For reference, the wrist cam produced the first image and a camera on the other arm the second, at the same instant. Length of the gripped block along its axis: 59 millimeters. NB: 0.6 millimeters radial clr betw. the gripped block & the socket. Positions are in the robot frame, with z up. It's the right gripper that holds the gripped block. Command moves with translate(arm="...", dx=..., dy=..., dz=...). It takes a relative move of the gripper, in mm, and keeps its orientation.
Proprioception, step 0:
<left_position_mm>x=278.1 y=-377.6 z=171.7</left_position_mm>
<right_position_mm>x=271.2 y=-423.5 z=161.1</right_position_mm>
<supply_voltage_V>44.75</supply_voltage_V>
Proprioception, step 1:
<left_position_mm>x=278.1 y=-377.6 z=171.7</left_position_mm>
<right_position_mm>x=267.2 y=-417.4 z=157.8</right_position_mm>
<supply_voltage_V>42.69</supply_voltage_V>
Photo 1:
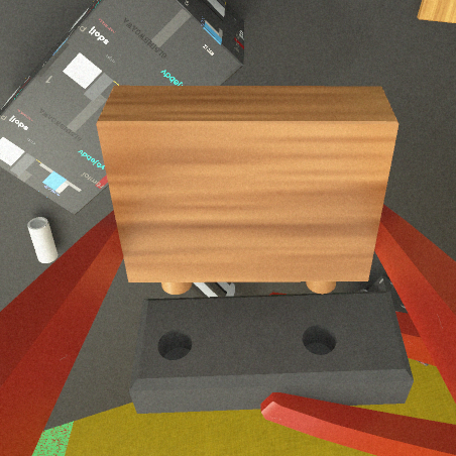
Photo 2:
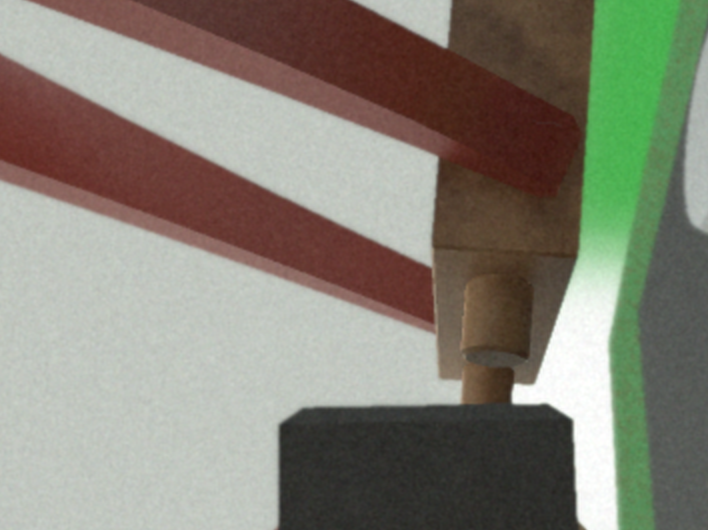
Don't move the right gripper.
translate(arm="right", dx=0.0, dy=0.0, dz=0.0)
